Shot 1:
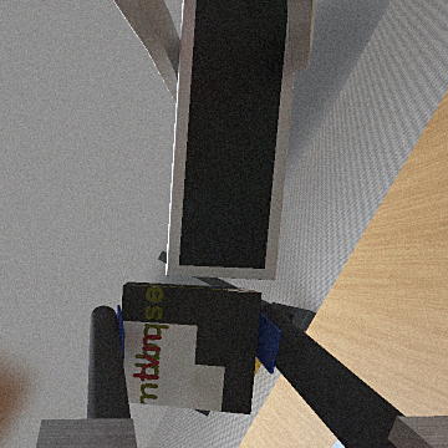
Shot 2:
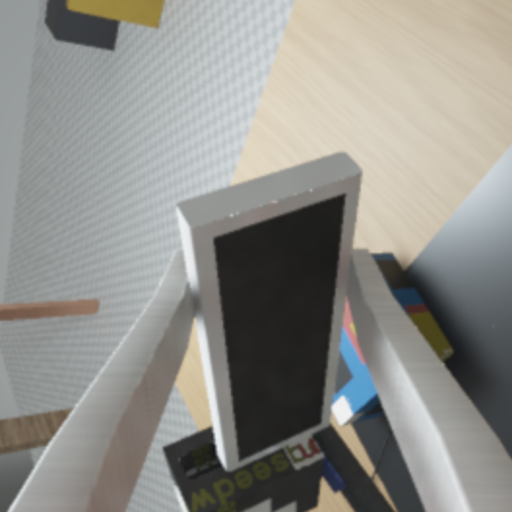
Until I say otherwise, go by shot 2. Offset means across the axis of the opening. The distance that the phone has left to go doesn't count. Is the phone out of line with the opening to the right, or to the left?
right

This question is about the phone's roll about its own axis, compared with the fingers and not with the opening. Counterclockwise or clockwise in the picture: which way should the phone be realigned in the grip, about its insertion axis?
clockwise
